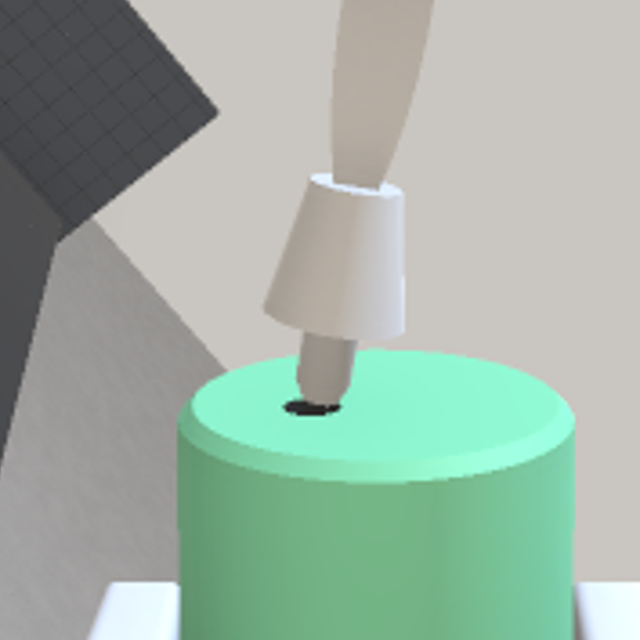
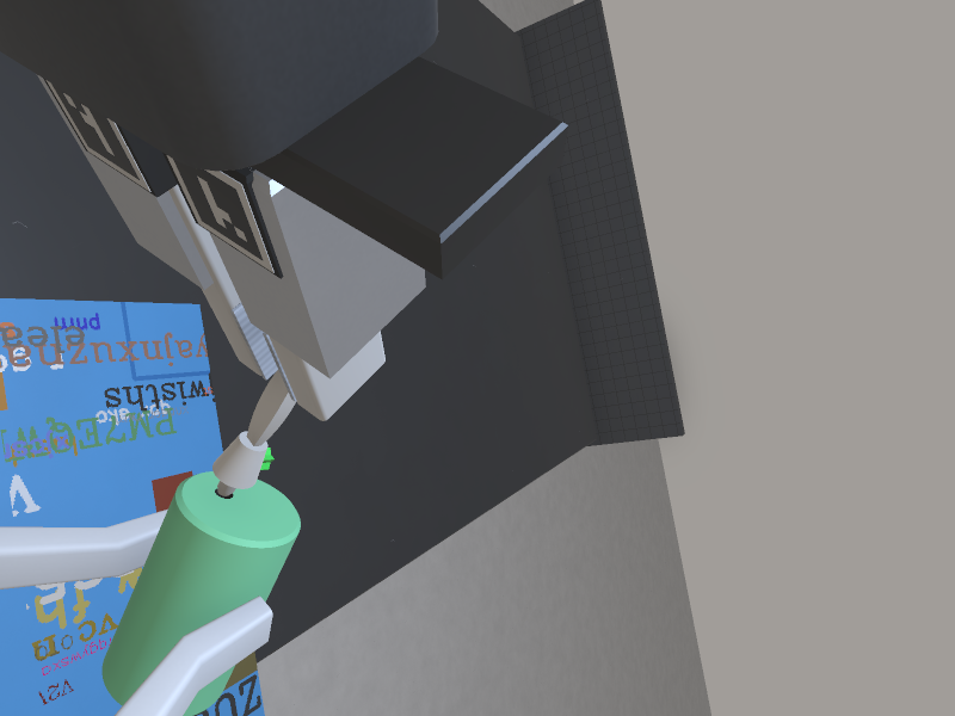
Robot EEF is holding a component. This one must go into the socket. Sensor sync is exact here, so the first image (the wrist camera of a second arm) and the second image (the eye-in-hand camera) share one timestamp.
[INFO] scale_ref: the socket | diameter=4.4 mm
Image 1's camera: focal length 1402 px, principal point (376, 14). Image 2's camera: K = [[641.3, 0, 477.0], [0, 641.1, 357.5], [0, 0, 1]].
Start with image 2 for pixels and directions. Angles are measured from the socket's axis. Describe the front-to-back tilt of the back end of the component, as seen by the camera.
Leaning toward the camera
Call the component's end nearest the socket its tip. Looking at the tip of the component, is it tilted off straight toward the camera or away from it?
Away
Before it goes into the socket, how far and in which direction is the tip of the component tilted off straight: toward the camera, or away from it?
8° away from the camera
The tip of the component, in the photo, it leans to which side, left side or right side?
left
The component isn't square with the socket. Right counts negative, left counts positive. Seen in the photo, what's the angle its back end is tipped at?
-5°
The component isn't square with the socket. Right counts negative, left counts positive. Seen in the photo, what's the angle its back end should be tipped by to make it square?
5°
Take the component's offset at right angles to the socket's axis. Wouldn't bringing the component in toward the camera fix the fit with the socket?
No
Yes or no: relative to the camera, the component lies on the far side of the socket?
No
